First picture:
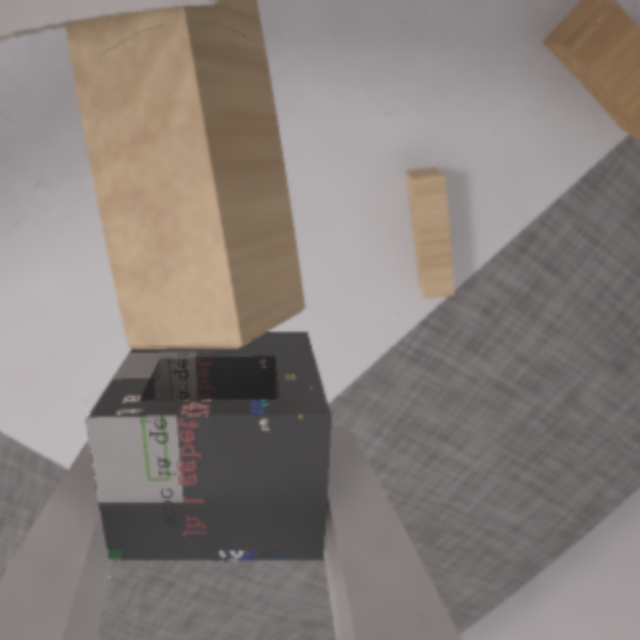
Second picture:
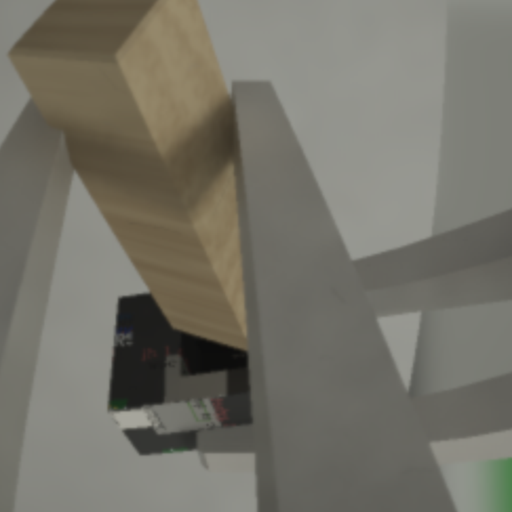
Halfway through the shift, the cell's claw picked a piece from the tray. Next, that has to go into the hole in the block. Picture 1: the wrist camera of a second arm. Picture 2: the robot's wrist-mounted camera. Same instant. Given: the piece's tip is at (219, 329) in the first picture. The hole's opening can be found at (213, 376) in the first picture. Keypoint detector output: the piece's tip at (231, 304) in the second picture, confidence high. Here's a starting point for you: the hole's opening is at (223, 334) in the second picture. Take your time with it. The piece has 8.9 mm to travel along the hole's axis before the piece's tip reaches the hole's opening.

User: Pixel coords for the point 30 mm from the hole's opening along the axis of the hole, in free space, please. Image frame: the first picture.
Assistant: (206, 191)
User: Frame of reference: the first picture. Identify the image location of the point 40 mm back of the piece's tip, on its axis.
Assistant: (174, 73)
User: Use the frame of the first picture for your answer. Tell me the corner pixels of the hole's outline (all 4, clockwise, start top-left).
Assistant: (159, 358), (275, 356), (279, 399), (138, 401)
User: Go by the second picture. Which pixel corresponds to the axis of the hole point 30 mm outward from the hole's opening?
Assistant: (192, 250)
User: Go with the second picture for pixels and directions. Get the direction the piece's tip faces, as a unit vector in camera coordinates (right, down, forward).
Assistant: [0.29, 0.70, 0.66]
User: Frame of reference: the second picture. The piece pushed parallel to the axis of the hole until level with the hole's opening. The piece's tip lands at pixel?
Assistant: (238, 326)
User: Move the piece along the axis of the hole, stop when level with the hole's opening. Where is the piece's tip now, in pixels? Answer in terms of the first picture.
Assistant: (221, 383)
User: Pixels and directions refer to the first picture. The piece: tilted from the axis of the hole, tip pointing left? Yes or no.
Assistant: no
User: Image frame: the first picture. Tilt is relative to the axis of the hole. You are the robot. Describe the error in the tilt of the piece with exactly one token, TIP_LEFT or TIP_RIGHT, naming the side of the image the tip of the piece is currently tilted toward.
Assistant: TIP_RIGHT
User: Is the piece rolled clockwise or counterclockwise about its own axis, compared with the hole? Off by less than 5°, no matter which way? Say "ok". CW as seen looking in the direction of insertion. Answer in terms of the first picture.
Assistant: clockwise
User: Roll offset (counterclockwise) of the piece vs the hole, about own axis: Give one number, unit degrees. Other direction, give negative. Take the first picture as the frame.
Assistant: -29
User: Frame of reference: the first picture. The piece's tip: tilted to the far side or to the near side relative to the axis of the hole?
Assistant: near side
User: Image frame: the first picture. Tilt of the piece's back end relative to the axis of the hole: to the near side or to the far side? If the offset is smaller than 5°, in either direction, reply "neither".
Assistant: neither
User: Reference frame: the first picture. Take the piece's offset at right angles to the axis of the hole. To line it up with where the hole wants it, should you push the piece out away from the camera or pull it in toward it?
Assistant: Push out
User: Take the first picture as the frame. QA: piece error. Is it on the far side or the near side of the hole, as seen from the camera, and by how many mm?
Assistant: Near side, 4 mm
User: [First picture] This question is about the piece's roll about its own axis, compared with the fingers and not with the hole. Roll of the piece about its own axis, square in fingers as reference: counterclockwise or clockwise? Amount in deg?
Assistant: clockwise, 27°
